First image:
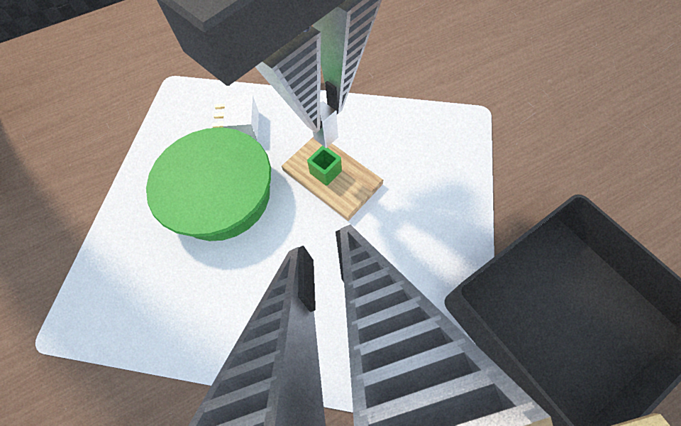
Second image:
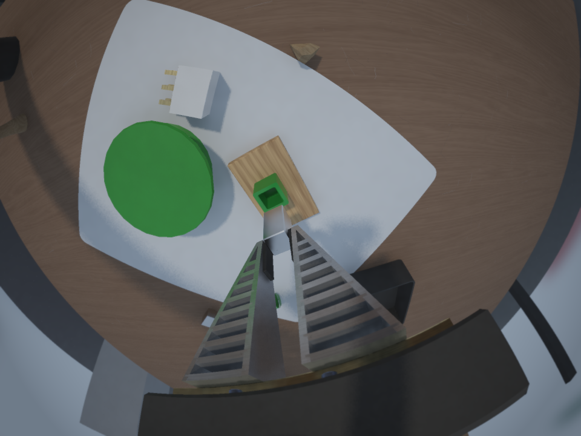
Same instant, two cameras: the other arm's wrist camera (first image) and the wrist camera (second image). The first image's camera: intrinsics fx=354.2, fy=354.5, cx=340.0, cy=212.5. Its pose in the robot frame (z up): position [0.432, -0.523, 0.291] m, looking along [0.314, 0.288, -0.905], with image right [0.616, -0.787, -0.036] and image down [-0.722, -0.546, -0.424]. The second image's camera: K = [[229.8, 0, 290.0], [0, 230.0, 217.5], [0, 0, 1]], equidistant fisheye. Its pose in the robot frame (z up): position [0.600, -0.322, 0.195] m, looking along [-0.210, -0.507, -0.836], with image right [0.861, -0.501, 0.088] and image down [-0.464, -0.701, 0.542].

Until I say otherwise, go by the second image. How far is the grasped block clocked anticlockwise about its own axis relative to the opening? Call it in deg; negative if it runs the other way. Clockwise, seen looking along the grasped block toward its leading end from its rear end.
-2
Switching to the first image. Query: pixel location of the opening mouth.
[324, 159]
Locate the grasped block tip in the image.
[326, 138]
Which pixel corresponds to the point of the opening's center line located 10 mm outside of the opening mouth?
[323, 152]
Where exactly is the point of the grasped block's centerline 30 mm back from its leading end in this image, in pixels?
[322, 112]
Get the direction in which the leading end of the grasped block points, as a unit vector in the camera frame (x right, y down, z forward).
[0.05, 0.43, 0.90]
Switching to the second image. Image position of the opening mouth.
[270, 199]
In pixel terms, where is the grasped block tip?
[277, 216]
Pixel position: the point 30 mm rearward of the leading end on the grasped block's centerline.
[279, 242]
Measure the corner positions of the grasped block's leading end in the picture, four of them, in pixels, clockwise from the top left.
[264, 213], [281, 205], [290, 219], [273, 227]
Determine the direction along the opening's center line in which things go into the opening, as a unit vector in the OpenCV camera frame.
[-0.09, -0.54, 0.84]
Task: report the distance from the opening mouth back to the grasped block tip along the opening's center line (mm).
27 mm
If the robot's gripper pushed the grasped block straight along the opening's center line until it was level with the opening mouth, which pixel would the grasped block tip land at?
[276, 198]
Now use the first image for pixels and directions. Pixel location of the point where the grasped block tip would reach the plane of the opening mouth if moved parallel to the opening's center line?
[328, 157]
